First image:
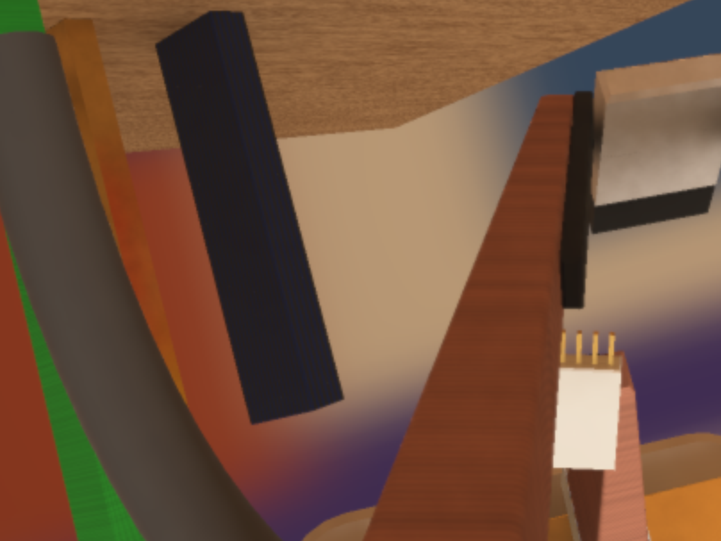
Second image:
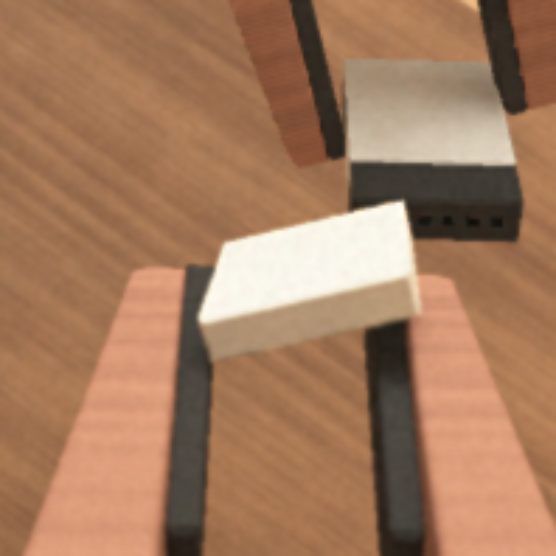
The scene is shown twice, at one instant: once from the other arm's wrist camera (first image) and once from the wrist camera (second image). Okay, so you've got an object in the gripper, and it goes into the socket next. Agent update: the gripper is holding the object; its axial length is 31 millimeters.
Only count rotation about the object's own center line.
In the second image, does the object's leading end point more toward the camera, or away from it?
away

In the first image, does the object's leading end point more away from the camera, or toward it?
toward

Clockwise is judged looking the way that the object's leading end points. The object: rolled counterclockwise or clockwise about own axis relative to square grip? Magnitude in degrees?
16.0° counterclockwise
